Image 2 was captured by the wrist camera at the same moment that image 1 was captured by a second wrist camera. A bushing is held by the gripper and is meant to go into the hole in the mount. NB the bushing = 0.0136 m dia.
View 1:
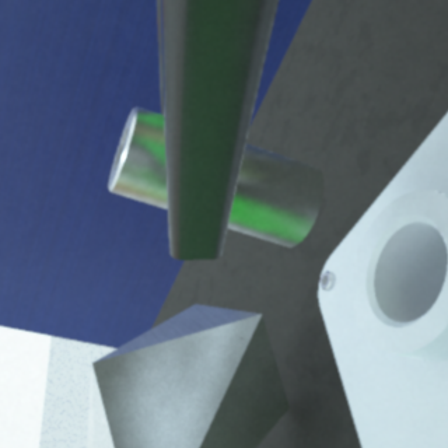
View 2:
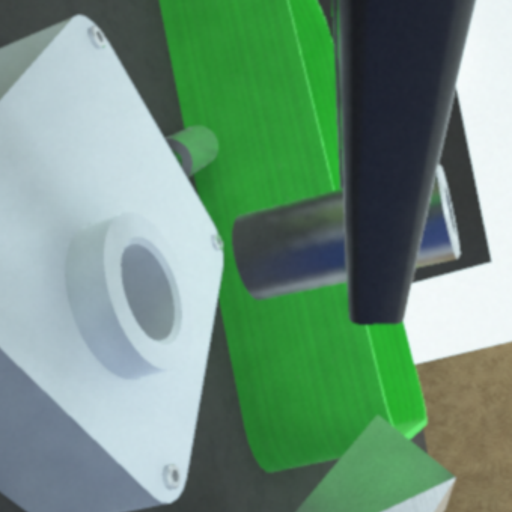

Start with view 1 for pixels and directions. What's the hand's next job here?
Tilt the bushing's rear end 3° down in the image and 4° toward the camera, pivoting on its leading end. Move the bushing 6 mm down in the image. Then slide it straight in.
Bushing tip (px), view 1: [301, 207]
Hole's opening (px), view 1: [403, 270]
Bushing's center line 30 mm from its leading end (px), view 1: [125, 150]
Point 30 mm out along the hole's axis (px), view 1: [241, 230]
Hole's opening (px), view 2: [153, 290]
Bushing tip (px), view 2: [252, 257]
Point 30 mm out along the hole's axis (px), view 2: [317, 242]
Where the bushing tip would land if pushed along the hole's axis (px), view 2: [136, 292]
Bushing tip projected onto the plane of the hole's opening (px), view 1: [408, 235]
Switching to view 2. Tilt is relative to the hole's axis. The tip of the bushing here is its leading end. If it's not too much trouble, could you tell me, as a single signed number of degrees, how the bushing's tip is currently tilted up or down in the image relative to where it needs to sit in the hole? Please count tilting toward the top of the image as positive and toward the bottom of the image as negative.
+3°
